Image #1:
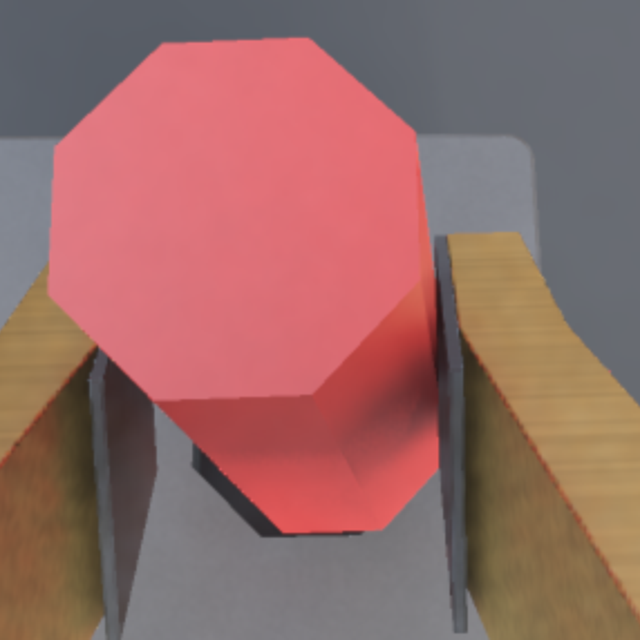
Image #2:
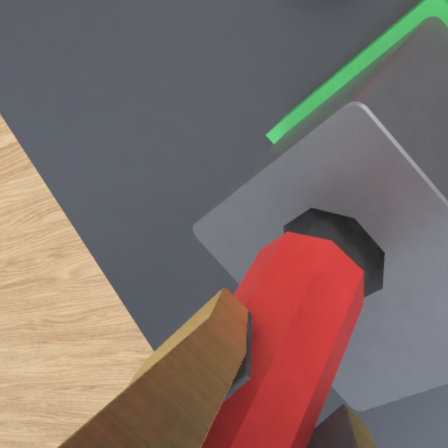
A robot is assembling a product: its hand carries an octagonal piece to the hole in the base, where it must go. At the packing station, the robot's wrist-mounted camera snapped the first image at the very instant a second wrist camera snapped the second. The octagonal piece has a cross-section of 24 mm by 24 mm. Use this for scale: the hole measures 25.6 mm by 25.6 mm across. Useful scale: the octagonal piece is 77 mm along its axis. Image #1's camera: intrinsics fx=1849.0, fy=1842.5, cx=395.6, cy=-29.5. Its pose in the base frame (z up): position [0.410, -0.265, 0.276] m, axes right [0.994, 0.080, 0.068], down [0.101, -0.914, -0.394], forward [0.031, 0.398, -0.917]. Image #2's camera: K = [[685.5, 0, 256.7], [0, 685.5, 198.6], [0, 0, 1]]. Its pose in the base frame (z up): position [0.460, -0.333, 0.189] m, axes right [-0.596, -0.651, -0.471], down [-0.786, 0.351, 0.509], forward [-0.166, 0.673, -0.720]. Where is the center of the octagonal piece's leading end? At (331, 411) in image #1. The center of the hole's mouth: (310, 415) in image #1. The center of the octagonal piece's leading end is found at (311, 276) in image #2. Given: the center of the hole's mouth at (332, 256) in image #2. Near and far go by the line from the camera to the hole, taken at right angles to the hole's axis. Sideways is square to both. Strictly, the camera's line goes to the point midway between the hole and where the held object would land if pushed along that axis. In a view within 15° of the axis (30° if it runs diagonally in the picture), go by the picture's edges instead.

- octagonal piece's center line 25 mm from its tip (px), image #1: (308, 365)
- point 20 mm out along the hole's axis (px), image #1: (315, 380)
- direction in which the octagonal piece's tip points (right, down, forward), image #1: [0.05, 0.39, 0.92]
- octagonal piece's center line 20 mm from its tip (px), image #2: (279, 342)
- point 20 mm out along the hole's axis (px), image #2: (296, 309)
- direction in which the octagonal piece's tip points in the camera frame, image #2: [0.39, -0.59, 0.71]
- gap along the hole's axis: 11 mm
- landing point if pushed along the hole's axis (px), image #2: (331, 248)
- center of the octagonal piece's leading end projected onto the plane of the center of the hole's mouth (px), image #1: (327, 429)
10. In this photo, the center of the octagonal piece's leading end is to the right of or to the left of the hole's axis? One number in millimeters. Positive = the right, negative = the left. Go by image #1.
2
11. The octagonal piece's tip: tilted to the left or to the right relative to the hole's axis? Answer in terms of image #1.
right
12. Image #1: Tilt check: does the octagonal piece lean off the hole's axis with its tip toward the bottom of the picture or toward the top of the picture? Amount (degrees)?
0 degrees
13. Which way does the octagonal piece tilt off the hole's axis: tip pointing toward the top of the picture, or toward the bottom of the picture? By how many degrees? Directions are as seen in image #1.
0 degrees
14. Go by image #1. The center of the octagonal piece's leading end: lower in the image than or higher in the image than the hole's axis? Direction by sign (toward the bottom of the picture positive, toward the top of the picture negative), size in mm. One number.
1
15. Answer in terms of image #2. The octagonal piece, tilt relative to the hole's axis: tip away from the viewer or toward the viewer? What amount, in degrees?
2 degrees toward
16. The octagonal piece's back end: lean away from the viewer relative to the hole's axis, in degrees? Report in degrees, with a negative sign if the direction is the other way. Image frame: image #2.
2
